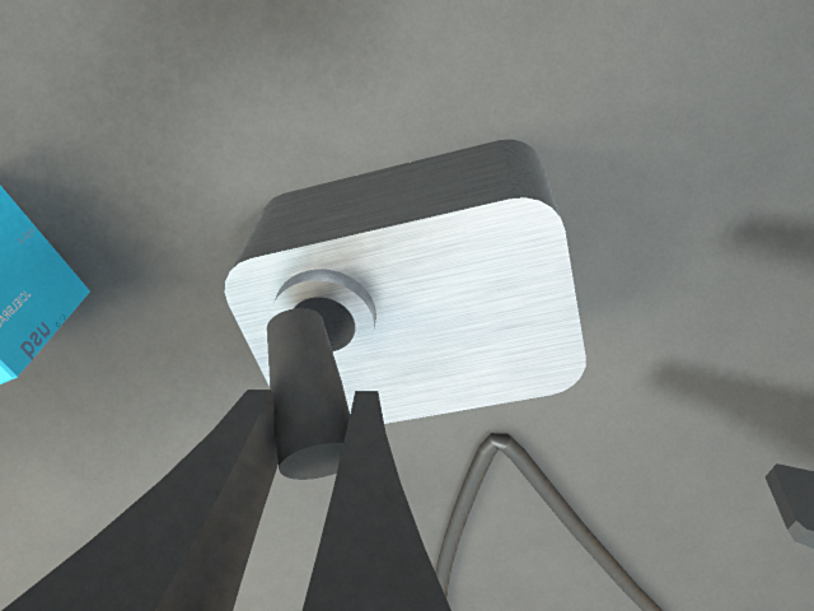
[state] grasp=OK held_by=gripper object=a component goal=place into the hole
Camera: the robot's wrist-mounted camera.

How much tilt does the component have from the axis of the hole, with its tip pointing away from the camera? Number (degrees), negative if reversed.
-16

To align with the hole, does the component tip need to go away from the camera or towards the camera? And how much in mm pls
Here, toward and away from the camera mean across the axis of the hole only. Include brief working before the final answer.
Tip at [295, 325], hole at [322, 325]
Gap along the axis ≈ 6.0 mm
Pushed straight in, it lands at [300, 308]
Its miss has a component of 10.2 px towards the camera
Scale that way ≈ 3.89 px/mm
Offset = 10.2 / 3.89 = 2.6 mm
=> away, 2.6 mm

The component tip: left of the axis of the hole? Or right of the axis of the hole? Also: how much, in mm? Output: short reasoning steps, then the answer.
Tip at [295, 325], hole at [322, 325]
Gap along the axis ≈ 6.0 mm
Pushed straight in, it lands at [300, 308]
Its miss has a component of 25.4 px left
Scale that way ≈ 4.82 px/mm
Offset = 25.4 / 4.82 = 5.3 mm
=> left, 5.3 mm

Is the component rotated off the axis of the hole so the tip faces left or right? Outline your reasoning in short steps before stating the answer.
Tip at [295, 325]
20 mm back along its center line: [311, 413]
If it were straight, that would be at [273, 390]
The difference has a component of 43.0 px right
At about 5.63 px/mm, that's 43.0 / 5.63 = 7.6 mm
Its rear end leans asin(7.6 / 20) = 22° that way, so its tip points left
=> left
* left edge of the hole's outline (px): [289, 316]
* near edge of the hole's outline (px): [330, 298]
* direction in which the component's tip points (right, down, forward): [-0.24, -0.79, 0.56]
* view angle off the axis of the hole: 36°
